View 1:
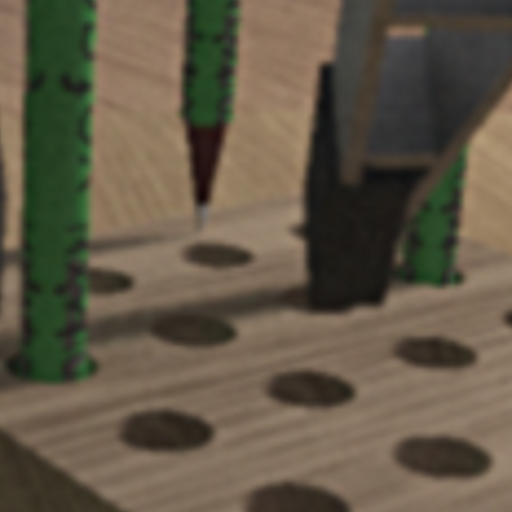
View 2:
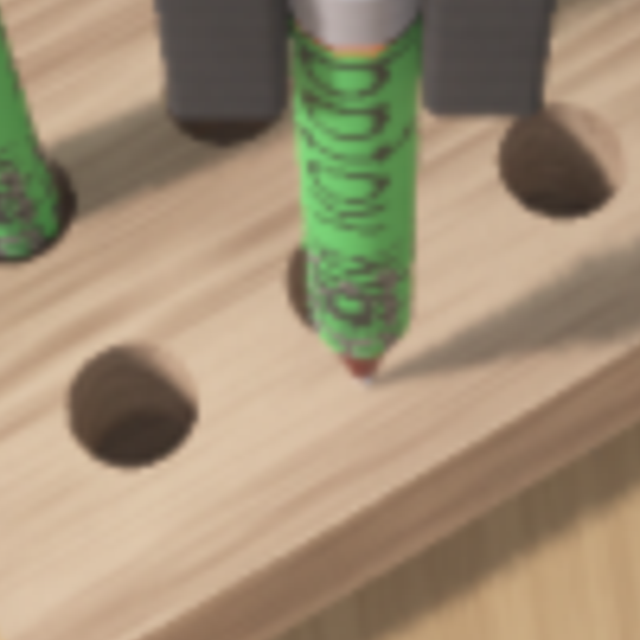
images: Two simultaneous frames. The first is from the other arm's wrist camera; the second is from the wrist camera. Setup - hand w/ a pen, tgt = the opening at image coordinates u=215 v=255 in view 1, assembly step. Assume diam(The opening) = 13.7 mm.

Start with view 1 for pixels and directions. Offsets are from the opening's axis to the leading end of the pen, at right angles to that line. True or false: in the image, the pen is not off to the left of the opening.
False
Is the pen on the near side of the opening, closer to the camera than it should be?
No
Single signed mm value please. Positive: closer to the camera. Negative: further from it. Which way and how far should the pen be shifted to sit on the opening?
11.2
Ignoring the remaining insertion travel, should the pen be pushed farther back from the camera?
No.
